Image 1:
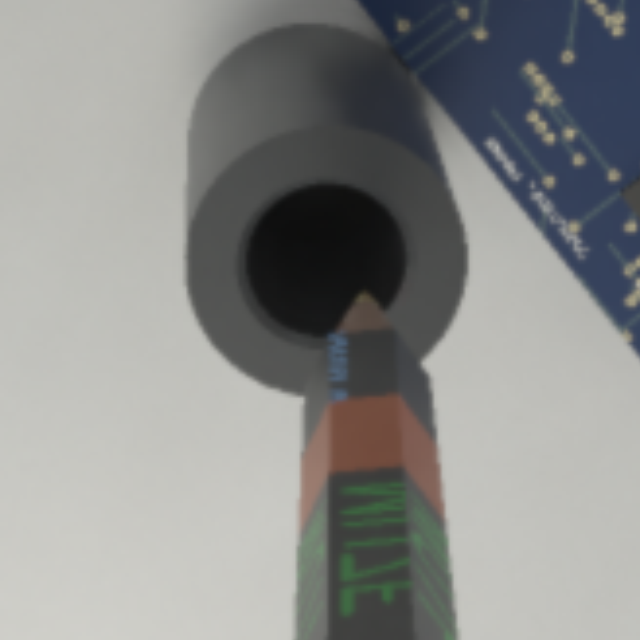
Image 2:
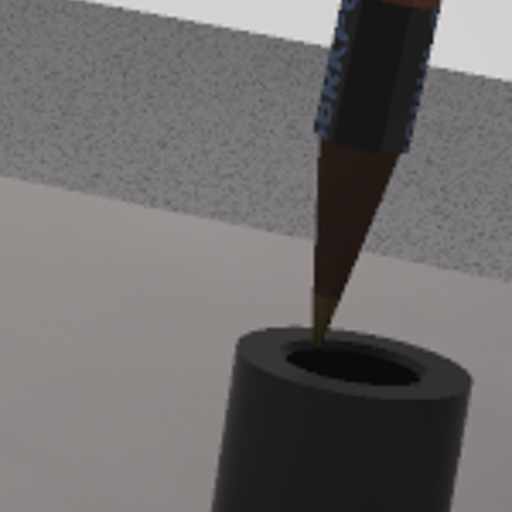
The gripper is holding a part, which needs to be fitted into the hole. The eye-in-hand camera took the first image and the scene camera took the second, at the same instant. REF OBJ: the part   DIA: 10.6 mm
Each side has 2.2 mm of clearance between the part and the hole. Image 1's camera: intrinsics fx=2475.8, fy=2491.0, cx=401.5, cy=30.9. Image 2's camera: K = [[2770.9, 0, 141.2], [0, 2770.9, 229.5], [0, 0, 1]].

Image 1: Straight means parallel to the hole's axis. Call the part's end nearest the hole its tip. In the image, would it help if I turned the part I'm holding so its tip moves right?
No
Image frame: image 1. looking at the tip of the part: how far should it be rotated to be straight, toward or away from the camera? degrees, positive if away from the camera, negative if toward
-2°
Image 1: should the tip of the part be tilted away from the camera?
no
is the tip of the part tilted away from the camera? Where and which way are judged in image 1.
yes
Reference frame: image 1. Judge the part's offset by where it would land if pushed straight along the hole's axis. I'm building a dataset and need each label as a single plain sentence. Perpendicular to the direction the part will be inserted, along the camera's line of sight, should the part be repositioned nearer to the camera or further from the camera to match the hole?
It should be repositioned nearer to the camera.
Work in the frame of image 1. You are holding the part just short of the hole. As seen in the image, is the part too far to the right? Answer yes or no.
Yes
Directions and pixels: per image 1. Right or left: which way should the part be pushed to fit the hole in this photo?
It should be pushed to the left.
